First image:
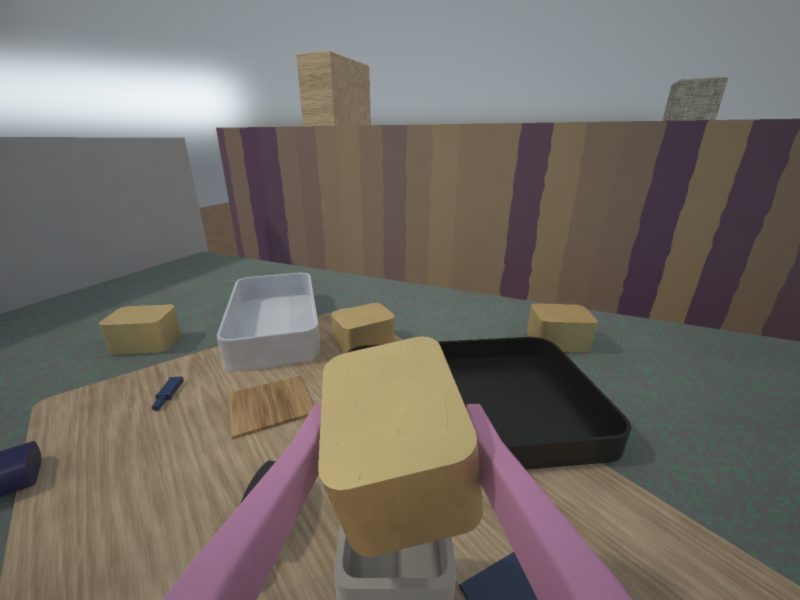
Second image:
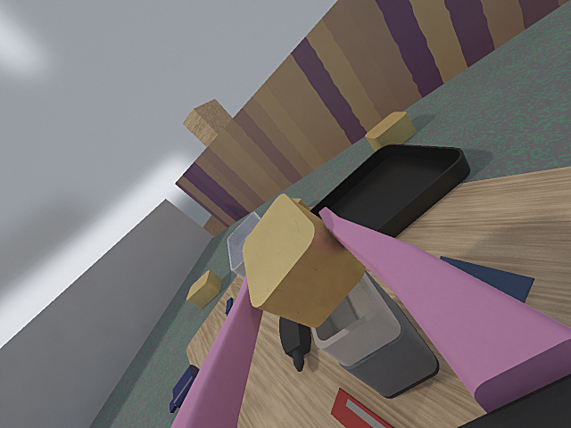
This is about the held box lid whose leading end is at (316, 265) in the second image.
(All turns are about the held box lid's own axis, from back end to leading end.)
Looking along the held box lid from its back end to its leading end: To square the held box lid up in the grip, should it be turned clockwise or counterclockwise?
Clockwise
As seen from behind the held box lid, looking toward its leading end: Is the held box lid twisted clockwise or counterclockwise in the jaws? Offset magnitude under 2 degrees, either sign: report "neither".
Counterclockwise
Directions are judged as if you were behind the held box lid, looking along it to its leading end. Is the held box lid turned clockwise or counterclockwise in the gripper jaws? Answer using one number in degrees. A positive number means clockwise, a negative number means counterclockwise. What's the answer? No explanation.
-8
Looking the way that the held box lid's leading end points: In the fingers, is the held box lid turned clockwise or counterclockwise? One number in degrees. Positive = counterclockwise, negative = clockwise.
8
